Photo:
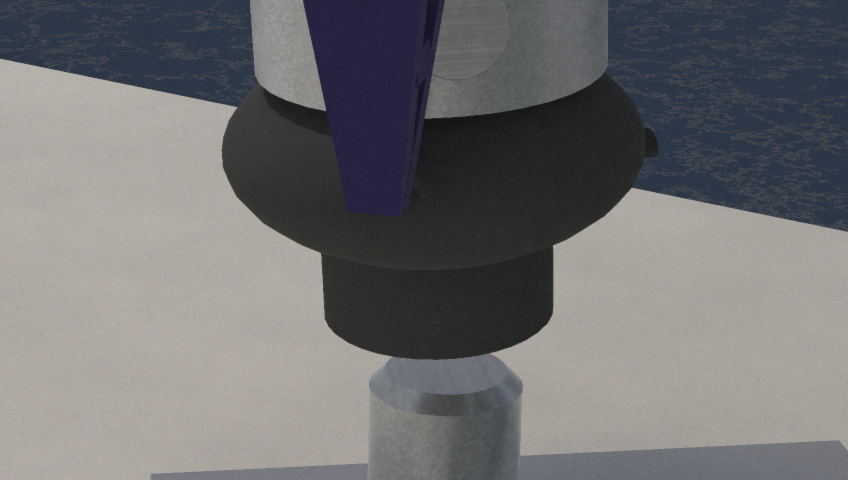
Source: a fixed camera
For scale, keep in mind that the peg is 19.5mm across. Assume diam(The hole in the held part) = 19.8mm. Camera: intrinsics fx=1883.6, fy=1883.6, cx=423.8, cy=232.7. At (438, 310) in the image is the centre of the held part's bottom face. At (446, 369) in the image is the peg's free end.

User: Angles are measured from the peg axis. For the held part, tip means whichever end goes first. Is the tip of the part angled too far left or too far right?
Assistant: Too far right

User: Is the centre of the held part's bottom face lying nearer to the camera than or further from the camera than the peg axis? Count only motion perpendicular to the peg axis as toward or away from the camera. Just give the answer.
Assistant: nearer

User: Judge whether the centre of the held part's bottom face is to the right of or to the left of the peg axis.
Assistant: left

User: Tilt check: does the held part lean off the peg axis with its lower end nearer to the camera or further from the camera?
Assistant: further

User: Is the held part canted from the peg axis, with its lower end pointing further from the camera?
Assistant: yes
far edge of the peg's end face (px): (446, 345)
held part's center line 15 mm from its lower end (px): (434, 184)
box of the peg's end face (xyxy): [384, 345, 507, 394]
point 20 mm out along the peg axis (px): (450, 219)
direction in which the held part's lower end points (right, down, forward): [0.03, 0.93, 0.37]
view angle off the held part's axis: 66°
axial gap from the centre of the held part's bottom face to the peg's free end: 17.2 mm
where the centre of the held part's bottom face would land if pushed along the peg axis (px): (435, 450)
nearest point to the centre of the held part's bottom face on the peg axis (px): (449, 241)
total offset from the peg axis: 23.3 mm
